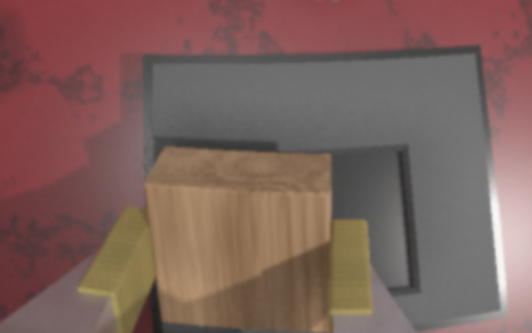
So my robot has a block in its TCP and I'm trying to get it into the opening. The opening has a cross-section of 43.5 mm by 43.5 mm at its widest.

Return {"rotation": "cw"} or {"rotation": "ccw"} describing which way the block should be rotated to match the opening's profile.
{"rotation": "ccw"}
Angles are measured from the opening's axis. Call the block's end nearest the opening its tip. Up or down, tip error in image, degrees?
Up 28°
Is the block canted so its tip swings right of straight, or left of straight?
Right
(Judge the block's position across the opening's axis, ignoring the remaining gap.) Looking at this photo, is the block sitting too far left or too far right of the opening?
It's sitting too far left.
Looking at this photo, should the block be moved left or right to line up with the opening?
It should be moved right.
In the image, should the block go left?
No
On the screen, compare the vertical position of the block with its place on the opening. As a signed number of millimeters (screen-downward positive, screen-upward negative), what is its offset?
-2 mm
